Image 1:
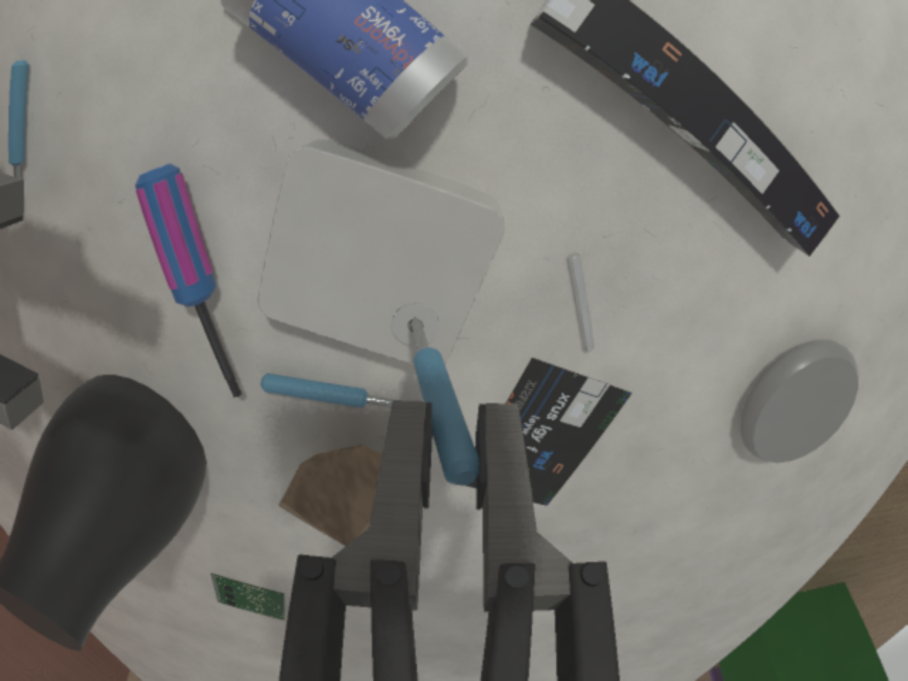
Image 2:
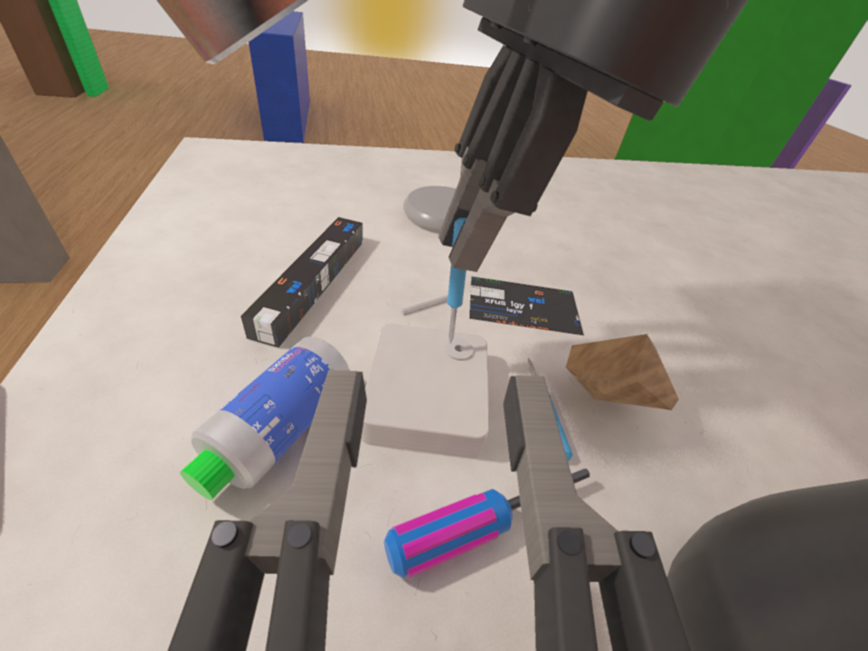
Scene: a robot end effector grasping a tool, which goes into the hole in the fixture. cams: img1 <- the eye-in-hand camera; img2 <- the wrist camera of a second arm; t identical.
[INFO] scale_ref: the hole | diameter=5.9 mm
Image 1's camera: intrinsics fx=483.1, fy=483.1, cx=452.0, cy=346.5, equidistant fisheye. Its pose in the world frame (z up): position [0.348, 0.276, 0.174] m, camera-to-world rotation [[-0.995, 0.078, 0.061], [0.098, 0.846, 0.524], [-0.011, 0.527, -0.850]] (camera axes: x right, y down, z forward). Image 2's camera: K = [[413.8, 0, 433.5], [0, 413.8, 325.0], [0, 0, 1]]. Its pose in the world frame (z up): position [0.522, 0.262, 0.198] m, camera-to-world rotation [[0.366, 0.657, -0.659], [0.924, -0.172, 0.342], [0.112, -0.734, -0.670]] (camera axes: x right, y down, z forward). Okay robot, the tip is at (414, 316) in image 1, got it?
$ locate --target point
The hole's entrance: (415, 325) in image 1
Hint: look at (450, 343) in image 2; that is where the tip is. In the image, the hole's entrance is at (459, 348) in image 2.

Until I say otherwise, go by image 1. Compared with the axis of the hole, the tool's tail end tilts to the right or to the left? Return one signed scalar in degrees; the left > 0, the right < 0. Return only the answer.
-13
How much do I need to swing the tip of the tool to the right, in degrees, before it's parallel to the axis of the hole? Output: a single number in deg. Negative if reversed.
13
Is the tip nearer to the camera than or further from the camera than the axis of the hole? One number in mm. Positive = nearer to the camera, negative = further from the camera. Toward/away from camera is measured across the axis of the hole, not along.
6.2
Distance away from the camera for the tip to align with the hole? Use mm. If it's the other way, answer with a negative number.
6.2
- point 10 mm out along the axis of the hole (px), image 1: (413, 340)
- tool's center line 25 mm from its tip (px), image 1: (426, 356)
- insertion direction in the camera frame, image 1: [0.01, -0.53, 0.85]
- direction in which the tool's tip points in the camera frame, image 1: [-0.22, -0.54, 0.82]
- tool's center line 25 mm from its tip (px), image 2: (454, 306)
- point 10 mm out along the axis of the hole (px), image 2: (461, 336)
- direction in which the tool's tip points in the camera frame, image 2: [-0.07, 0.87, 0.49]
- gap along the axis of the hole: 4.6 mm
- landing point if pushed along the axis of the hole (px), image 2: (449, 349)
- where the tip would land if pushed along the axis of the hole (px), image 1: (415, 310)
